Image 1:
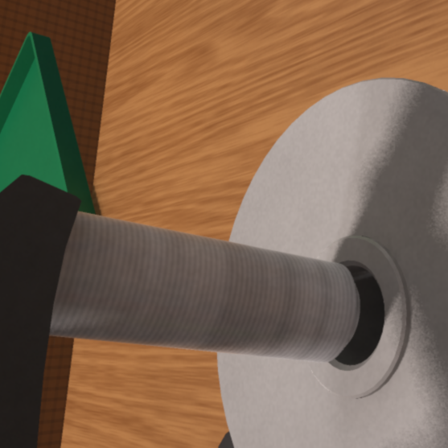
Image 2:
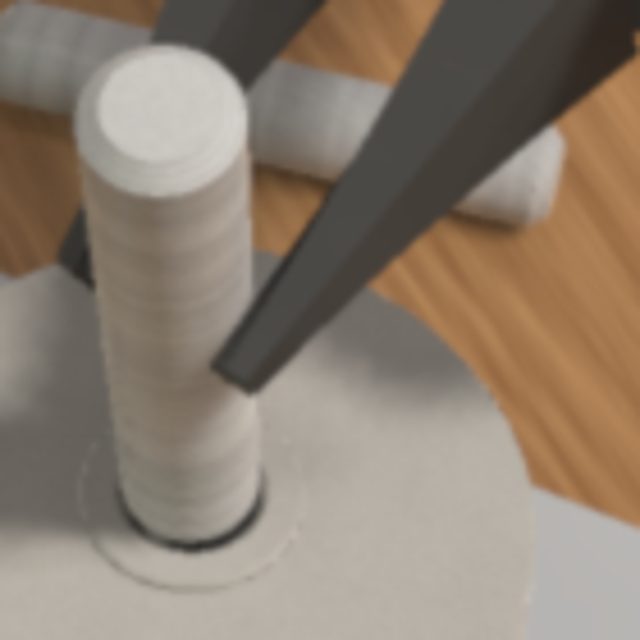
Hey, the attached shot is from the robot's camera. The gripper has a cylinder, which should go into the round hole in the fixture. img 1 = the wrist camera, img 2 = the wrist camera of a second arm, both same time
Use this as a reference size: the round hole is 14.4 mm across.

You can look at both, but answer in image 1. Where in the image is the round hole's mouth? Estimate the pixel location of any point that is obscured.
[346, 314]
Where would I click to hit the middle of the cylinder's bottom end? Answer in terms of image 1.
[340, 313]
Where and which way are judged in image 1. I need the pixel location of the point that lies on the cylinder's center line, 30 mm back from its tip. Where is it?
[133, 282]
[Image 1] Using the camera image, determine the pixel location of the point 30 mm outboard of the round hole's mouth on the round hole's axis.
[154, 312]
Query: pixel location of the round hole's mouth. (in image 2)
[191, 489]
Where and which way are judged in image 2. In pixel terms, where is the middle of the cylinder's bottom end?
[190, 484]
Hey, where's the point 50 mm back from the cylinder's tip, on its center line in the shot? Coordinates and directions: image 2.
[172, 264]
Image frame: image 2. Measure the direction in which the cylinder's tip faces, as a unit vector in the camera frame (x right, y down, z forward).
[0.04, 0.49, 0.87]
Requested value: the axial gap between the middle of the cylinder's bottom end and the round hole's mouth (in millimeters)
1.2 mm
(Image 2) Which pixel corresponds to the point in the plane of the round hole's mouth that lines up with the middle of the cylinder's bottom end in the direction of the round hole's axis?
[190, 490]
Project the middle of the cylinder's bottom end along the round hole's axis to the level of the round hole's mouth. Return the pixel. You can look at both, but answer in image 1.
[346, 313]
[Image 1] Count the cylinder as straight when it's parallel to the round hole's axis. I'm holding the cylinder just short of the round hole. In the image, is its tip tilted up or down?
Down
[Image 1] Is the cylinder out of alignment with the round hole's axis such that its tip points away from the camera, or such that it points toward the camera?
Toward
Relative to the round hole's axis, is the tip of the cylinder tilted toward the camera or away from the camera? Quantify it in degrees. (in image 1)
Toward, 10°
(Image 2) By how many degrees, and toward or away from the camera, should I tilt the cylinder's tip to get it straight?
11 degrees, toward the camera.
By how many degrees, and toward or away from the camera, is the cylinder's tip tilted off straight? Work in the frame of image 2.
11 degrees, away from the camera.
